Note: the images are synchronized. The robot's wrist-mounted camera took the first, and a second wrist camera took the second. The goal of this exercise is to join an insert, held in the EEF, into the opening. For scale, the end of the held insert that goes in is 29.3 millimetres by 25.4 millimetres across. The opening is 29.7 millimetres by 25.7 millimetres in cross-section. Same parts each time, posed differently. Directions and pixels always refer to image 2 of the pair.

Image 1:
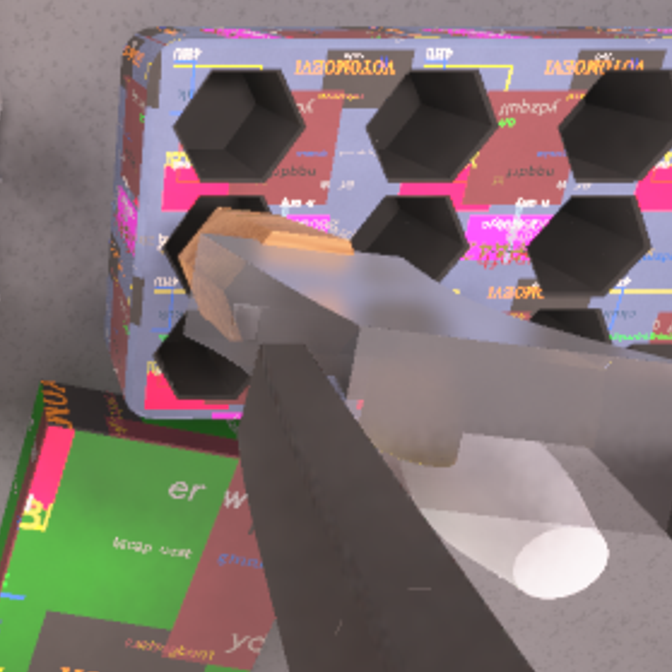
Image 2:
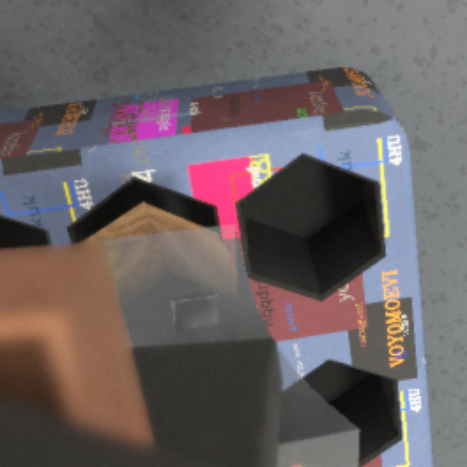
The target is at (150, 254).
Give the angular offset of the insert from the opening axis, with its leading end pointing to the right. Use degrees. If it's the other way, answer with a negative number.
-11

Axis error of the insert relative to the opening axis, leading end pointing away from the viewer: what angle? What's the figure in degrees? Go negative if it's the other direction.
3

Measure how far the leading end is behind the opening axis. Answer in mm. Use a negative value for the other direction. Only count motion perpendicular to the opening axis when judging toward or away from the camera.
0

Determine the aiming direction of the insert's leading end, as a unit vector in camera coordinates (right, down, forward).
[-0.35, -0.40, 0.85]

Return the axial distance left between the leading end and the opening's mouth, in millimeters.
8

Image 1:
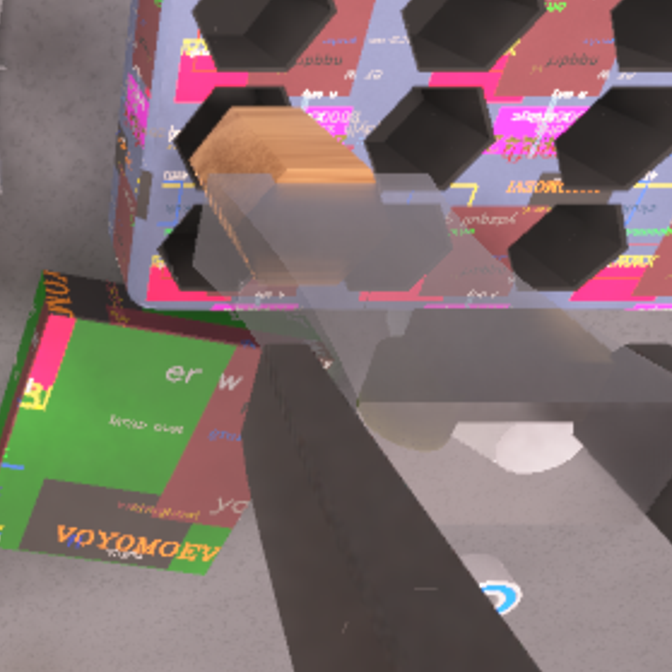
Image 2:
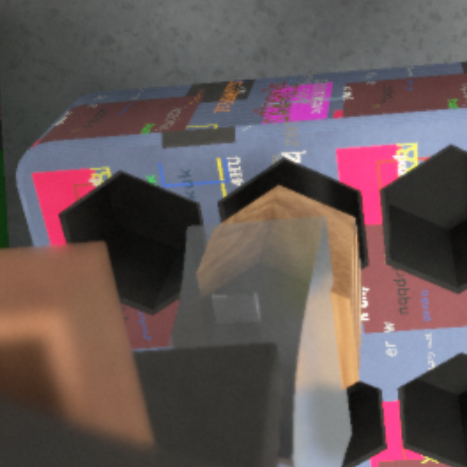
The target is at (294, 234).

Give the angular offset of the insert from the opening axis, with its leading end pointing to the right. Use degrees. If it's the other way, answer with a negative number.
0

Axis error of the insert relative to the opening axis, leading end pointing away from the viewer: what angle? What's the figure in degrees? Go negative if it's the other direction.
0

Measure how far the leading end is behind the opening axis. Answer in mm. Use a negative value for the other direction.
0

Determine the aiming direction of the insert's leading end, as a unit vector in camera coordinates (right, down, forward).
[0.01, -0.45, 0.89]

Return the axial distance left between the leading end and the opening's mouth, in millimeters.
9

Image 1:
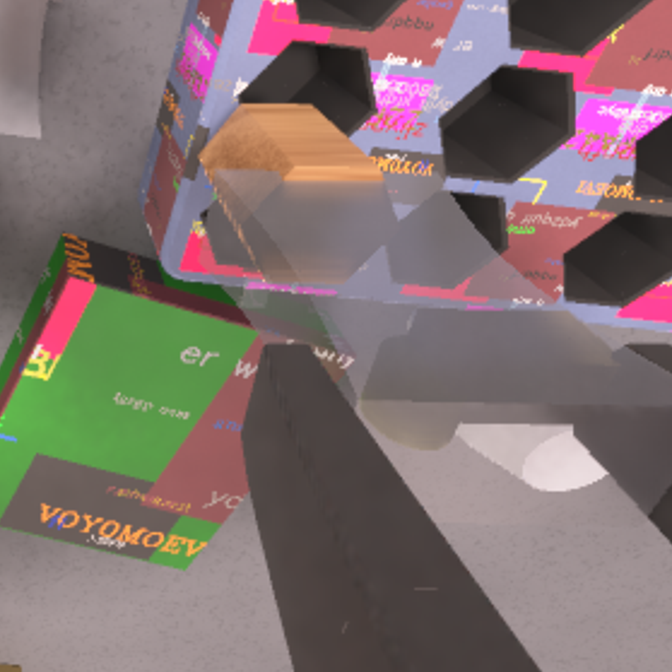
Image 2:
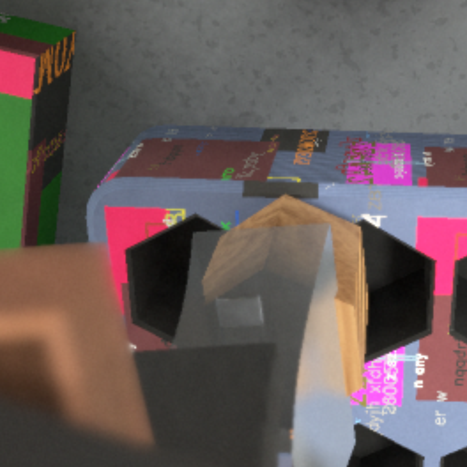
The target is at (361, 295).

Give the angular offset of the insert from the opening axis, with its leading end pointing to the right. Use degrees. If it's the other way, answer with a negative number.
0

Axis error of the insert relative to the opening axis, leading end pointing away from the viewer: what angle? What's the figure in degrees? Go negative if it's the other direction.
0

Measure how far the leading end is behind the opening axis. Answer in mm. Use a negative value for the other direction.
-6

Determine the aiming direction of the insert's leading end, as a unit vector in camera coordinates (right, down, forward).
[0.03, -0.43, 0.90]

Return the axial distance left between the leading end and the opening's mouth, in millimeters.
2
